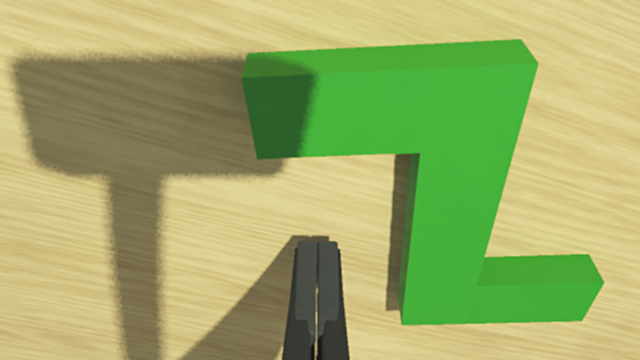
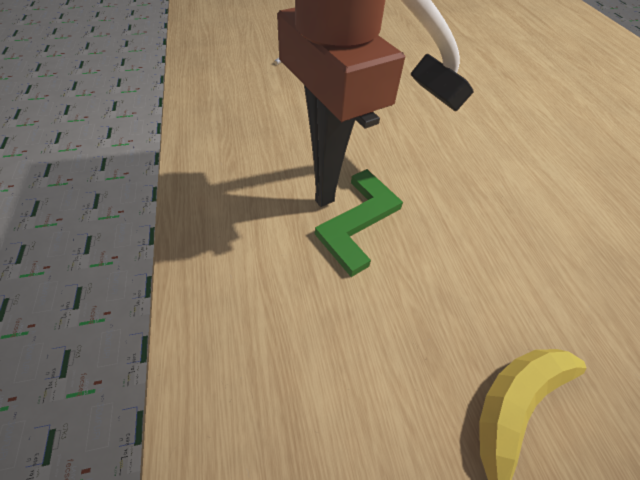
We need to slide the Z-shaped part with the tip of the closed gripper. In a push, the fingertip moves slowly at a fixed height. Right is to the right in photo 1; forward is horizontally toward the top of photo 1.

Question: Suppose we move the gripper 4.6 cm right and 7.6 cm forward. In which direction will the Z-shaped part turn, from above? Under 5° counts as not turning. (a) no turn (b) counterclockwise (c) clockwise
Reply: c
